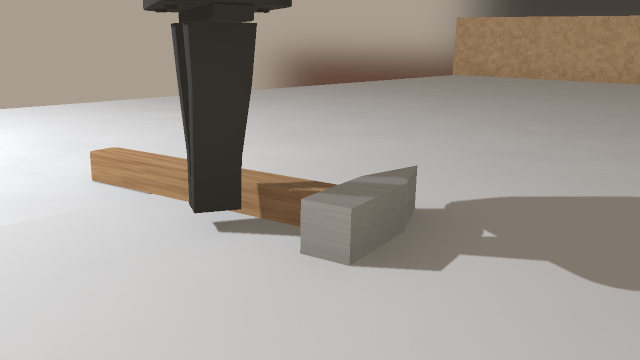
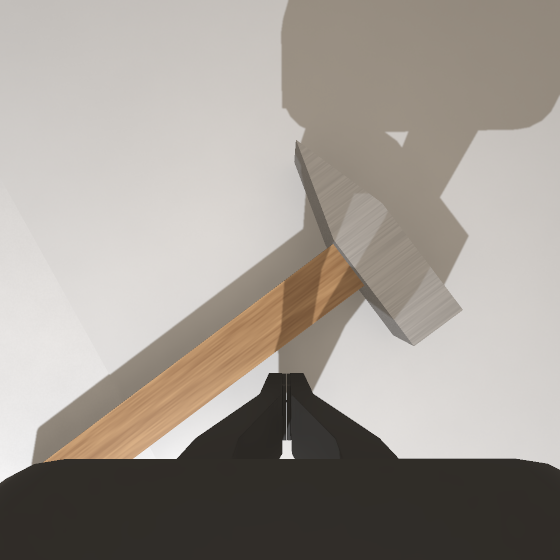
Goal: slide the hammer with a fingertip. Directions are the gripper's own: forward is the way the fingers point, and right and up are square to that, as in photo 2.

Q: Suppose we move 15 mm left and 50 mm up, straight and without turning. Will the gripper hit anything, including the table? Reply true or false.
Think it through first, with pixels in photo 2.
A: Path of the gripper's tip: (286, 398) to (250, 280)
Height above the table: 8 mm to 8 mm
After 7 mm, a finger hits the hammer at (260, 362).
Answer: true
